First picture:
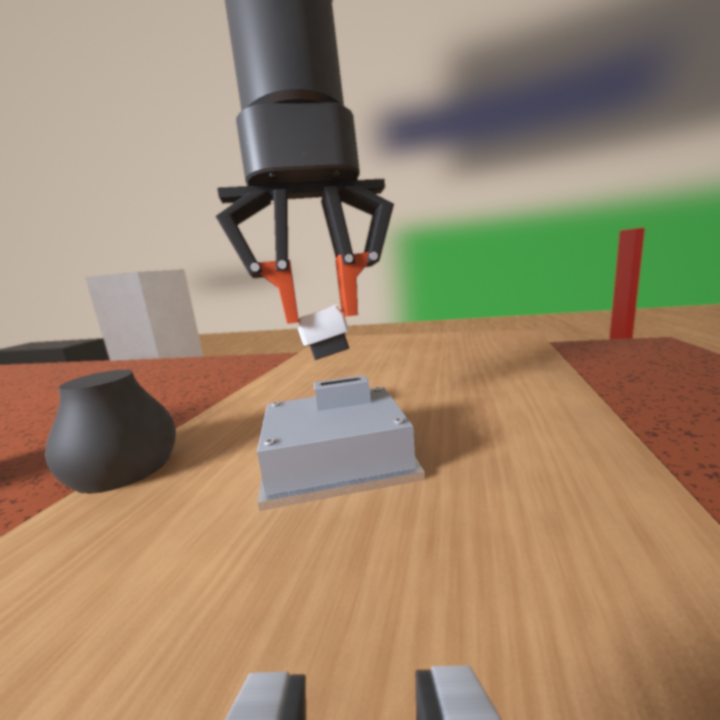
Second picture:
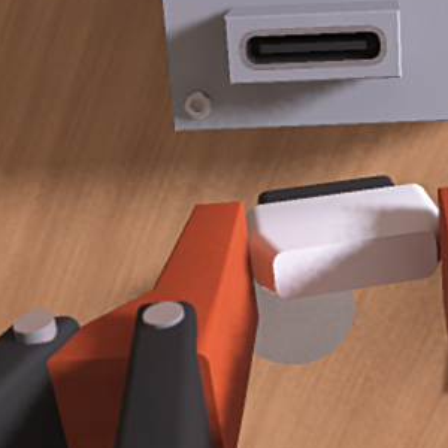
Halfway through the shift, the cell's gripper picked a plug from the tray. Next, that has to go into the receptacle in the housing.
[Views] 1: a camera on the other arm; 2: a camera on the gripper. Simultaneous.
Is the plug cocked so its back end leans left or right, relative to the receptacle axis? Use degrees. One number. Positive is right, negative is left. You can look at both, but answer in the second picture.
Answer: 11

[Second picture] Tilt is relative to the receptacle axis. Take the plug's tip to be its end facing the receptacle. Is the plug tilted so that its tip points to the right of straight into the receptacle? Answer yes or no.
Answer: no
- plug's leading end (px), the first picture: (332, 354)
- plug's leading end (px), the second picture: (325, 195)
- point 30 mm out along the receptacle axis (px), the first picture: (335, 330)
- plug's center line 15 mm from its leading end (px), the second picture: (340, 229)

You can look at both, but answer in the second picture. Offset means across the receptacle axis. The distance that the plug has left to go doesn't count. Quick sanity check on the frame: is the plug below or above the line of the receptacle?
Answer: Below

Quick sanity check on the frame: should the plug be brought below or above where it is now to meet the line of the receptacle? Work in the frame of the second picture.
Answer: Above
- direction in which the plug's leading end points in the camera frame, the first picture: [0.29, 0.93, 0.24]
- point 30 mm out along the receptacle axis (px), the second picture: (301, 84)
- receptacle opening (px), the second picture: (312, 47)
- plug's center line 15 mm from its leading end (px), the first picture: (324, 331)
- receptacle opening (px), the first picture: (340, 381)
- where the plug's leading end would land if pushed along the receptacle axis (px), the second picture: (328, 175)

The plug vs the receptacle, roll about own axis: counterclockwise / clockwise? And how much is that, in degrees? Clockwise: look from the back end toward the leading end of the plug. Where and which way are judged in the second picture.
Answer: 2° counterclockwise
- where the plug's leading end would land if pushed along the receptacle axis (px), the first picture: (334, 370)

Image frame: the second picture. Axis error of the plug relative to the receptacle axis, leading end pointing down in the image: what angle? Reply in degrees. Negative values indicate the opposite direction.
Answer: -2

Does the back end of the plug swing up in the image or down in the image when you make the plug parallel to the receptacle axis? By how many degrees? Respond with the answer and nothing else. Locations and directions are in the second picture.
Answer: 2° up

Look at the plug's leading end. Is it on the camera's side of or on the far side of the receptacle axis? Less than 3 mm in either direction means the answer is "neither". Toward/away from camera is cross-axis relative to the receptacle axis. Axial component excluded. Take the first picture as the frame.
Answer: far side

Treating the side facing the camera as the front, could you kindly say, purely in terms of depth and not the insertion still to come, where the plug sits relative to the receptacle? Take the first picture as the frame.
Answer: Behind it
